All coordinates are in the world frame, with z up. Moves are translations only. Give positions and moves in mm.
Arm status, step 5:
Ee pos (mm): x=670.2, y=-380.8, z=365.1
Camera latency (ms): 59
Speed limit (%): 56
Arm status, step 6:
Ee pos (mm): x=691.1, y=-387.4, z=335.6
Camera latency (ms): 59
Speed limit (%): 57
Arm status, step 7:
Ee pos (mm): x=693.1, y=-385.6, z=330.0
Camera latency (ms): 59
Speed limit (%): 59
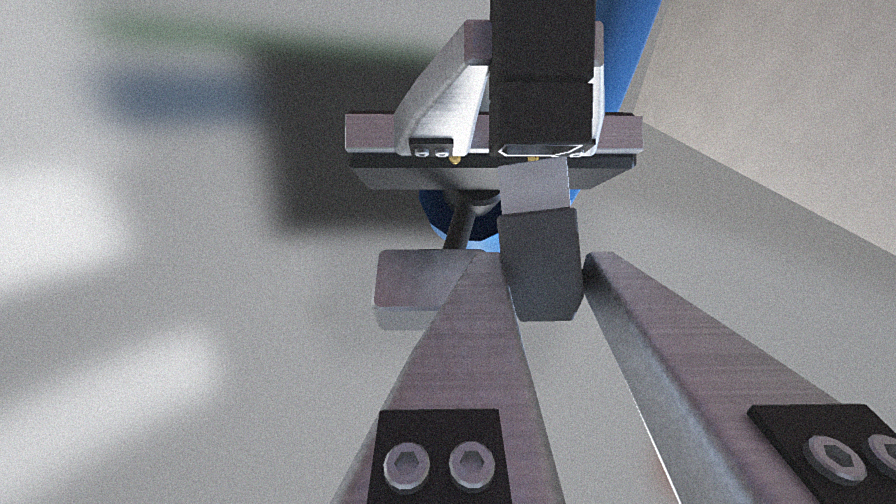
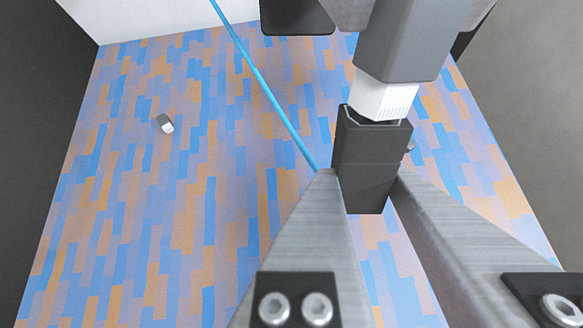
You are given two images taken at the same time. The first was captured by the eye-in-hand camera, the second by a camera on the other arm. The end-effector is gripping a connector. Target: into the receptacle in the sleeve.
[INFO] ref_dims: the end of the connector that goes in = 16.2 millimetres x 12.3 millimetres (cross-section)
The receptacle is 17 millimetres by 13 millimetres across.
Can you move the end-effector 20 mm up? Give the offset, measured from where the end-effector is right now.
x=0.0, y=0.0, z=20.0
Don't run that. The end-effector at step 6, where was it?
x=691.1, y=-387.4, z=335.6
